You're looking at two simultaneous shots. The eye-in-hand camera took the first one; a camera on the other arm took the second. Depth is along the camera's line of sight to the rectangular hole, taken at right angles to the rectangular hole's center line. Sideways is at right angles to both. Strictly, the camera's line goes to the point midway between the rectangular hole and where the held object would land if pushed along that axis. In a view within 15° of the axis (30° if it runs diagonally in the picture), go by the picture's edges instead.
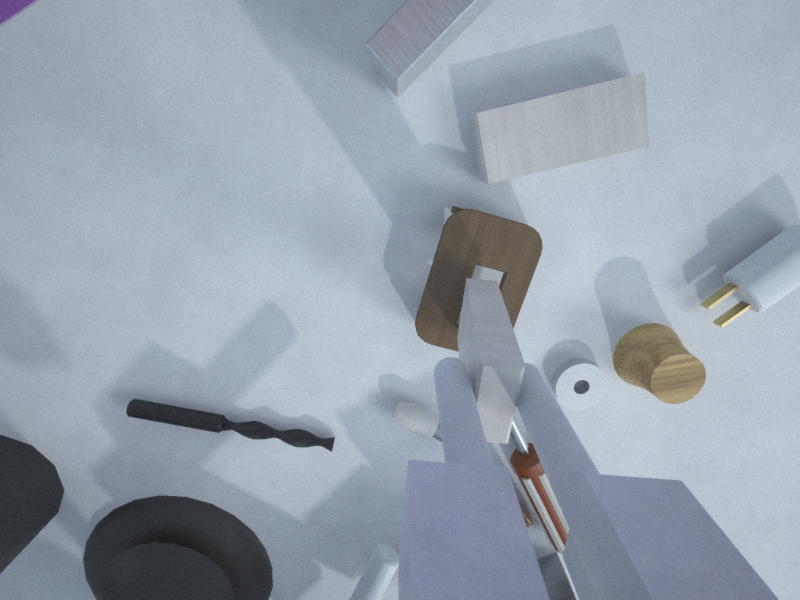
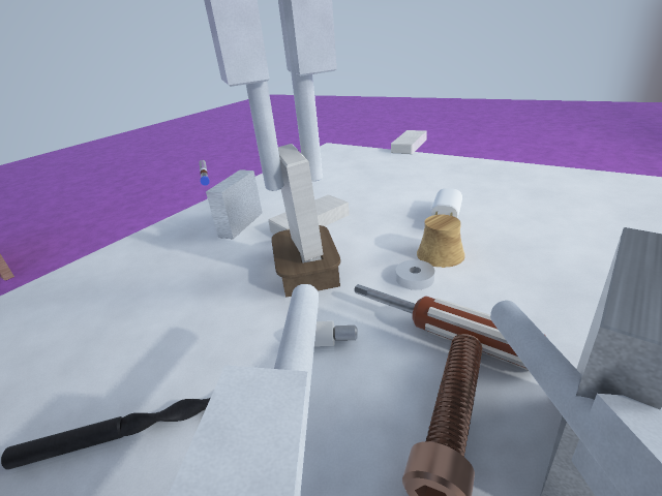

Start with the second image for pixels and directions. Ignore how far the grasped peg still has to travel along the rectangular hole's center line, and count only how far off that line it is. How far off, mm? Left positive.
1.2 mm

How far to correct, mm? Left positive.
-1.2 mm

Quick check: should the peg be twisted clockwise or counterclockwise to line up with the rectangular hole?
clockwise

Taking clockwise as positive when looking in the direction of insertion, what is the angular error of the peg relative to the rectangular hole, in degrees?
-10.7°

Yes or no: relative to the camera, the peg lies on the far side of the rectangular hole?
No

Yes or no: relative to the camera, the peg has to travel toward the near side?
No

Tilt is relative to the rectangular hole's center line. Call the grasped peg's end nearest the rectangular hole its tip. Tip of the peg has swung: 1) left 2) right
2

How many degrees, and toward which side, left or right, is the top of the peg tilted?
2.0 degrees, left

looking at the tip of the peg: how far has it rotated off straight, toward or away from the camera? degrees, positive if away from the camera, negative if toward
+7.6°
